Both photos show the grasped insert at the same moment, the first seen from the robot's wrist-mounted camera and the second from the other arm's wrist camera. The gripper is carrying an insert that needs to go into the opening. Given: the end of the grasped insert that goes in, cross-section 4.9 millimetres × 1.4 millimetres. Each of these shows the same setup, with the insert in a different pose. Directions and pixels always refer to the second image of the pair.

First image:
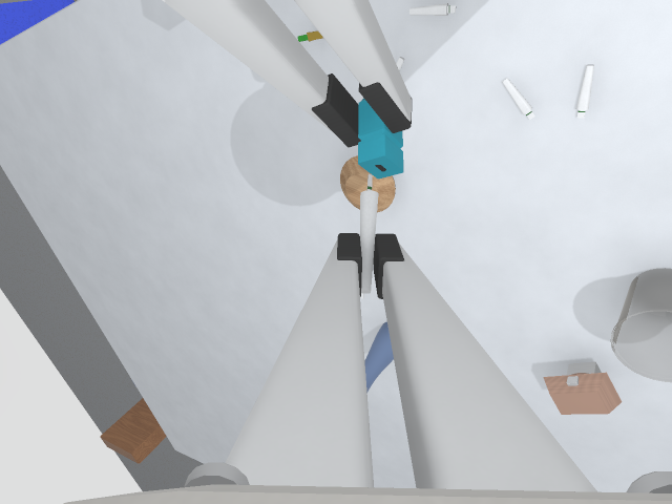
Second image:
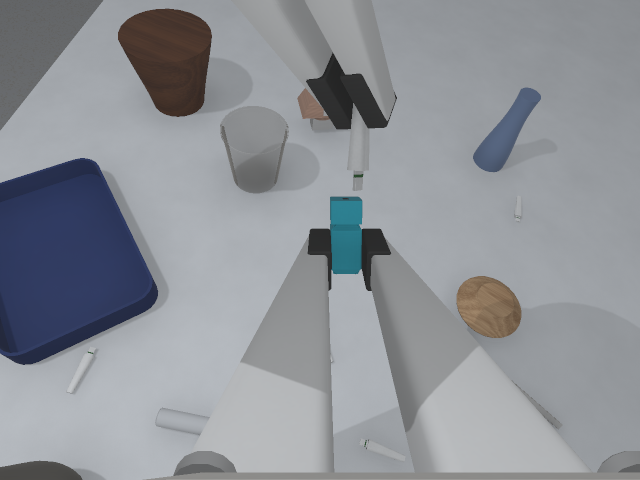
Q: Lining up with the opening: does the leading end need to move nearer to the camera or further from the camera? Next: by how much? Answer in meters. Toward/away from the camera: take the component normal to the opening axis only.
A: 0.0008 m further

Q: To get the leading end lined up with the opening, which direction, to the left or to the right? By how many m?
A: 0.0036 m left
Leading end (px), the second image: (357,190)

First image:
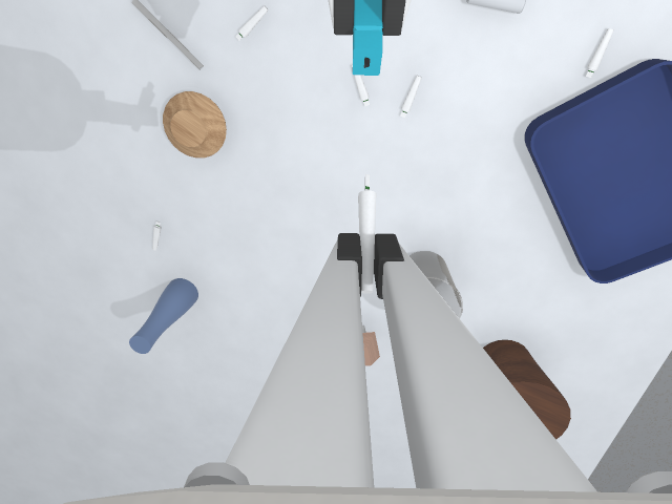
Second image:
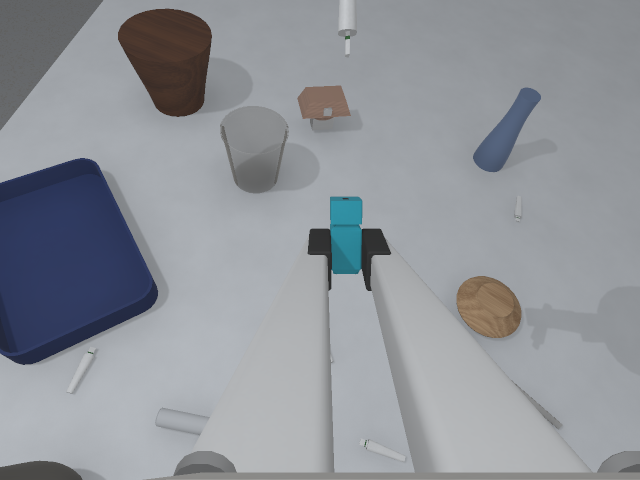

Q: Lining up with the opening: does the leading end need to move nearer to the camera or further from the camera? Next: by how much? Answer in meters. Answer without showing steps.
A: 0.0000 m

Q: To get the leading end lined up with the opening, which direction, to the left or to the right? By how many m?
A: 0.0000 m
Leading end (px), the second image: (347,55)

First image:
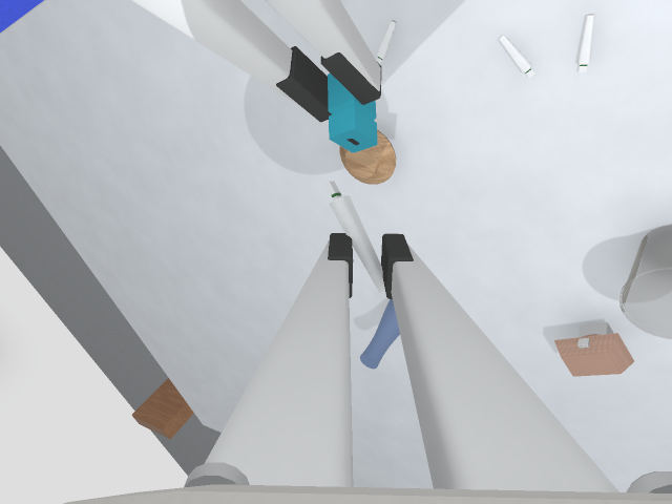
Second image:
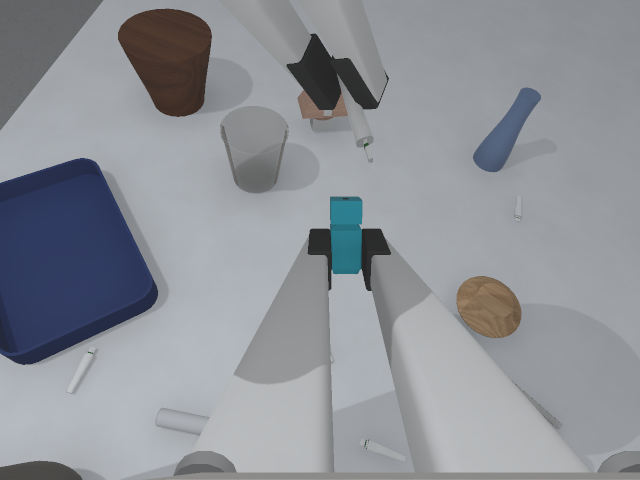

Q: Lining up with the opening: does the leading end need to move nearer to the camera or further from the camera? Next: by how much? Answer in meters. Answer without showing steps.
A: 0.0020 m further

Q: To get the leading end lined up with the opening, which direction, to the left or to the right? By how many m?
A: 0.0078 m left
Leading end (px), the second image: (370,160)

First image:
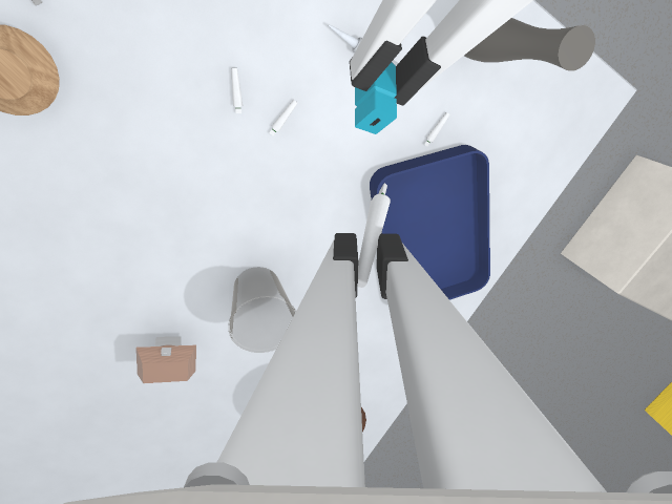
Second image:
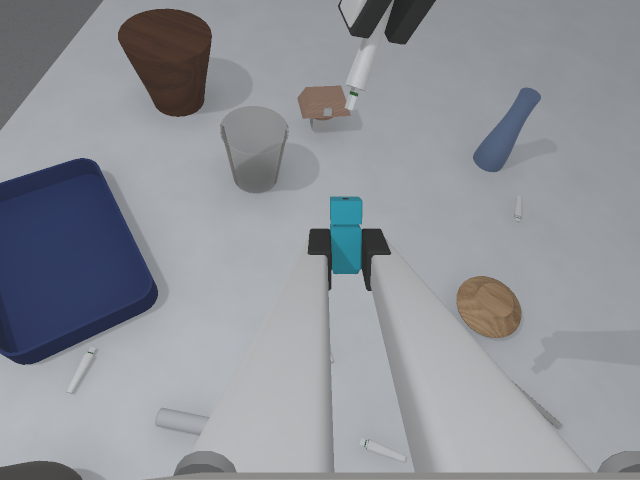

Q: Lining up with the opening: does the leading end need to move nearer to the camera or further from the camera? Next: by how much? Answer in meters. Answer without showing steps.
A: 0.0046 m further

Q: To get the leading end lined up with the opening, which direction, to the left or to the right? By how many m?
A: 0.0004 m left
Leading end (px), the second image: (348,109)

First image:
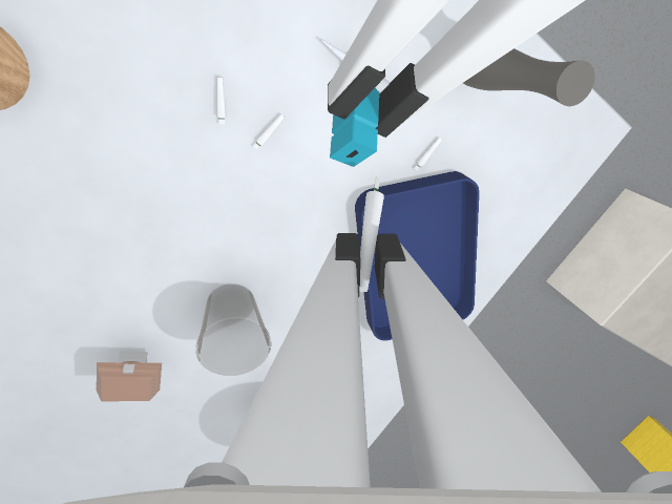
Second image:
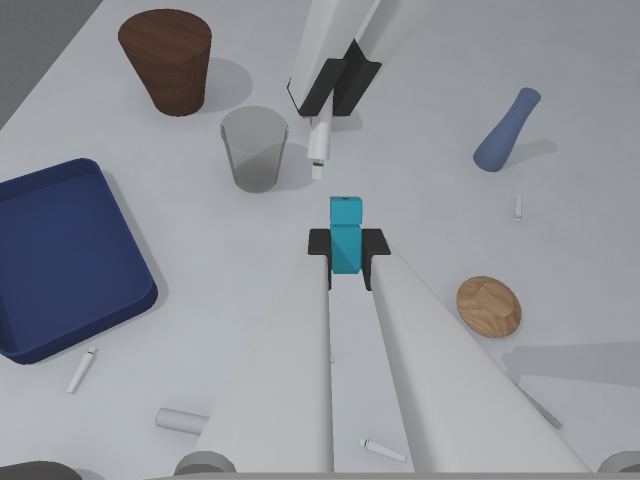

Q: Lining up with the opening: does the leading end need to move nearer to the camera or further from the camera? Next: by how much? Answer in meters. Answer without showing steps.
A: 0.0009 m further

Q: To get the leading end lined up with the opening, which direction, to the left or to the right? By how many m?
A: 0.0096 m right
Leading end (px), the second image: (316,179)

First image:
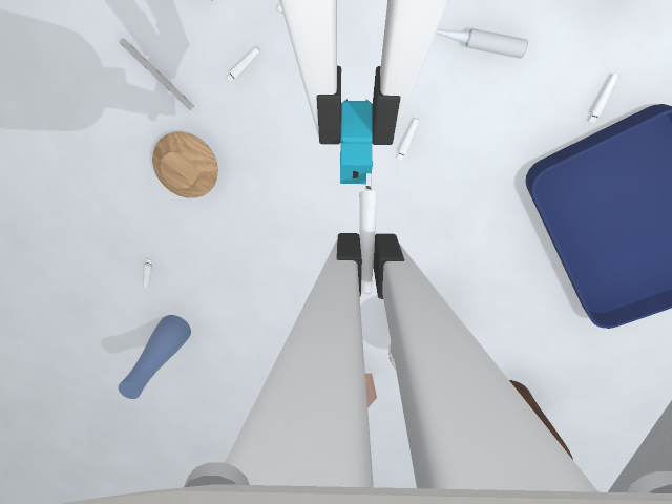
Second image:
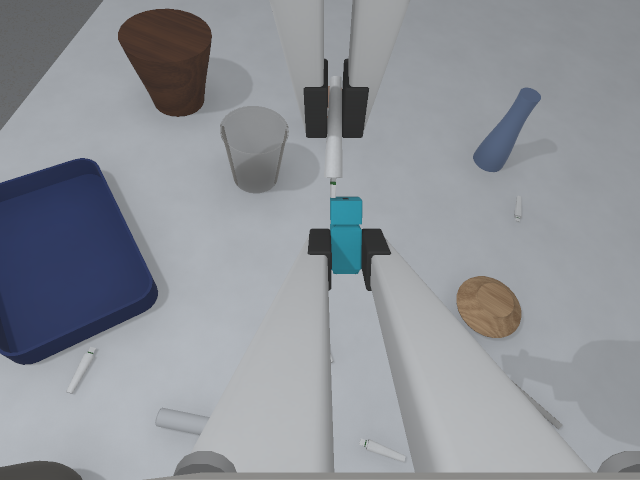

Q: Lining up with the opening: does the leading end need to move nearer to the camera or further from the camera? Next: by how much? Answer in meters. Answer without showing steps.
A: 0.0003 m further

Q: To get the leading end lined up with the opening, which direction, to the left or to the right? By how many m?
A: 0.0043 m right
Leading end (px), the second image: (332,197)
